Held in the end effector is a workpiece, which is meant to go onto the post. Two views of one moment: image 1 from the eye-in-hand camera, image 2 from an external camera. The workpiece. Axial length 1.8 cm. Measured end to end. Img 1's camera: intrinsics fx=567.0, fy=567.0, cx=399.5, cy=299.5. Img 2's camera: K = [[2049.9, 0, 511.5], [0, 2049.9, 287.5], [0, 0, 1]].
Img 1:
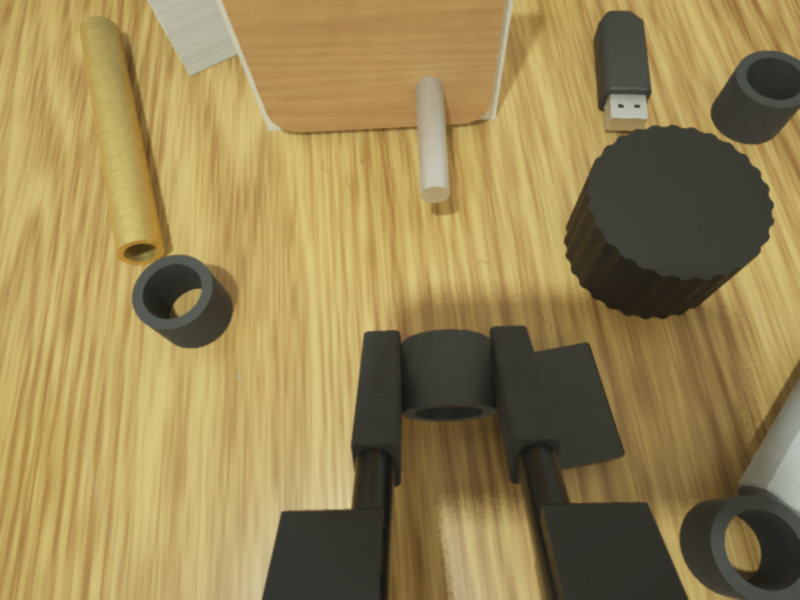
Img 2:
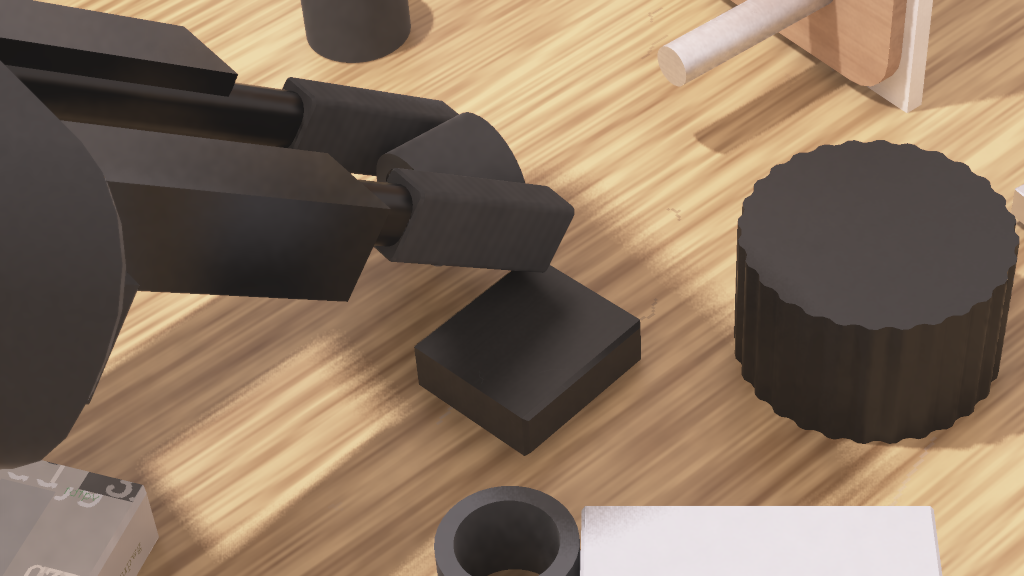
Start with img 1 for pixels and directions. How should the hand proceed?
It's lined up and straight, so guide it straight on.
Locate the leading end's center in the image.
[445, 343]
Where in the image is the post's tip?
[435, 194]
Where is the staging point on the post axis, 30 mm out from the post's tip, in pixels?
[439, 290]
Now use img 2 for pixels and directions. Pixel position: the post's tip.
[671, 66]
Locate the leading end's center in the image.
[491, 167]
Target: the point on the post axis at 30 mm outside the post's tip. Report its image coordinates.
[551, 132]
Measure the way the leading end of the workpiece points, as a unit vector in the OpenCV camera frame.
[0.79, -0.46, 0.40]
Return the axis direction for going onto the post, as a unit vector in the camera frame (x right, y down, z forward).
[0.79, -0.46, 0.41]
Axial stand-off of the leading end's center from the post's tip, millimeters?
45 mm
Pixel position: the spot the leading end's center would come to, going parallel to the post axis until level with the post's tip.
[674, 66]
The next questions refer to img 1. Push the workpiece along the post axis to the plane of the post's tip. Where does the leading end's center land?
[437, 194]
